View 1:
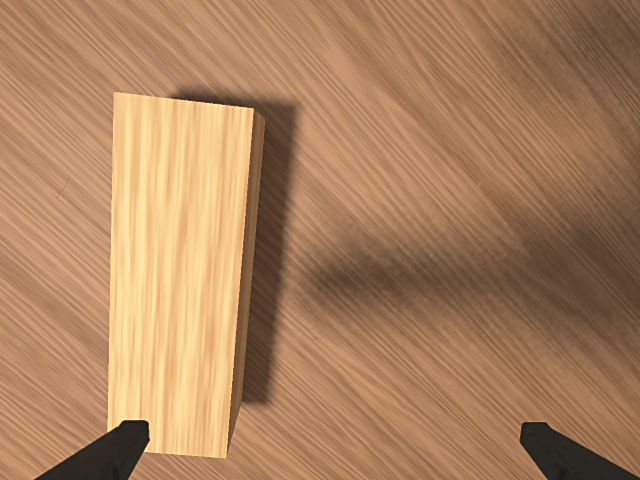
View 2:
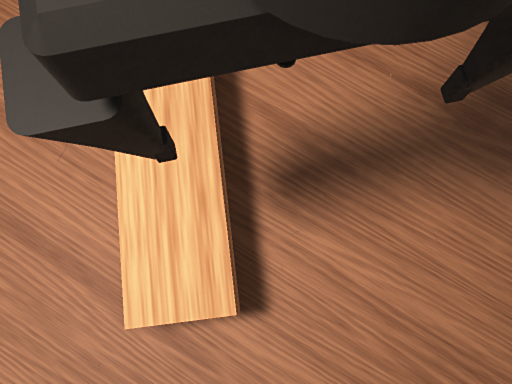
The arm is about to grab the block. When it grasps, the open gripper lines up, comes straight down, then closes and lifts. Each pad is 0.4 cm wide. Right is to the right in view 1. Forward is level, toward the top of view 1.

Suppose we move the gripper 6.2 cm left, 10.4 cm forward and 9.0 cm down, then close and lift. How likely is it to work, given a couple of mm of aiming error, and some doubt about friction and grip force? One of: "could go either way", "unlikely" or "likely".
could go either way

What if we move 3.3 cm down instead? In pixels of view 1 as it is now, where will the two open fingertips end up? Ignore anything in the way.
(183, 373) and (476, 375)

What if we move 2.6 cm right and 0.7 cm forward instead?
(239, 407) and (608, 409)
